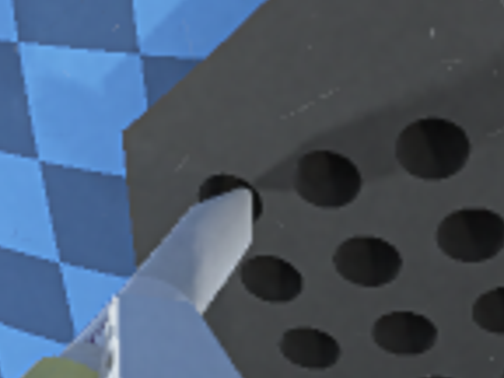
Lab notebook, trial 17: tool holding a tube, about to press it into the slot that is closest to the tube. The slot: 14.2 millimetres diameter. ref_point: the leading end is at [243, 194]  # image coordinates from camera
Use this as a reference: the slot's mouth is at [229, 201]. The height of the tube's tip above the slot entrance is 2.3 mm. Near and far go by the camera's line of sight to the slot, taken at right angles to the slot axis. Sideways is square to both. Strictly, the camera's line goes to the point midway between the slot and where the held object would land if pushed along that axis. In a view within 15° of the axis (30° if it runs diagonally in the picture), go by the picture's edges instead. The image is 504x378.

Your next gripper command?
Swing the tube's tail end 5° to the near side, pivoting on its leading end. Shift the tube 1 mm left and 6 mm to the far side. Then slide it straight in.
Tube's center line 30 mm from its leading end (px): [174, 286]
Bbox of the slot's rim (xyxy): [198, 174, 262, 227]
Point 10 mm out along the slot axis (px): [209, 226]
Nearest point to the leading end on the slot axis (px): [225, 207]
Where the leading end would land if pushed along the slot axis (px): [248, 188]
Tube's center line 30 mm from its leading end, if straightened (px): [176, 276]
